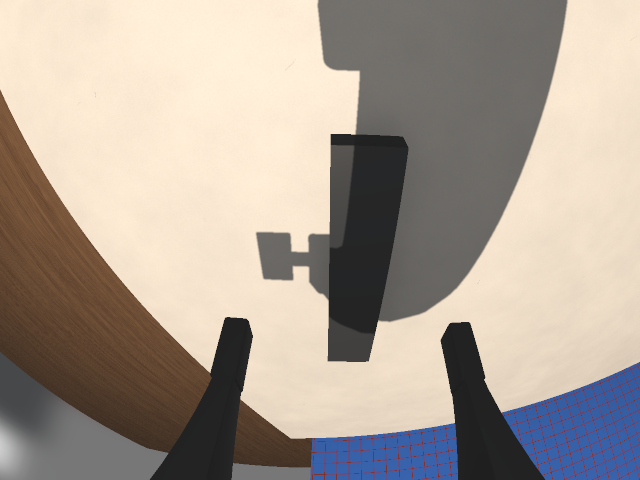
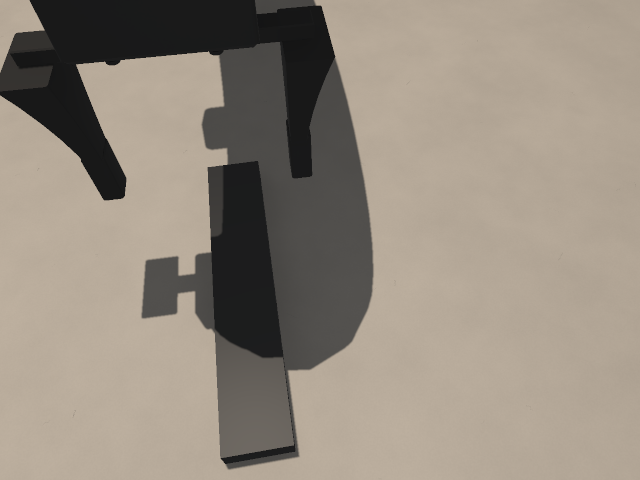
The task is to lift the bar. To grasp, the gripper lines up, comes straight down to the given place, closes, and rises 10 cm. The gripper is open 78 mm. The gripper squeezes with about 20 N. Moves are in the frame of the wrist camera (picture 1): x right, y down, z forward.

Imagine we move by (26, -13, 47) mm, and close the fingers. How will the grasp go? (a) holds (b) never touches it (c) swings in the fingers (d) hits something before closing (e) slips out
b

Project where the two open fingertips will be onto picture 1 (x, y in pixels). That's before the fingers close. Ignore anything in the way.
(317, 282) and (457, 284)

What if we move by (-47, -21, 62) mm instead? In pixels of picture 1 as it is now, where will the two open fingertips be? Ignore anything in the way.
(197, 262) and (326, 268)

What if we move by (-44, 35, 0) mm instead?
(164, 394) and (336, 414)

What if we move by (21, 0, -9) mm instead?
(302, 335) and (497, 332)

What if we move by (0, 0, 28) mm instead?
(263, 312) and (423, 316)

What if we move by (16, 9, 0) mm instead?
(291, 350) and (475, 348)

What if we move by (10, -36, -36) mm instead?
(256, 237) and (519, 245)

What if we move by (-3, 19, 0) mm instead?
(246, 370) and (433, 374)

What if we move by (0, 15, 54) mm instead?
(271, 327) and (408, 331)
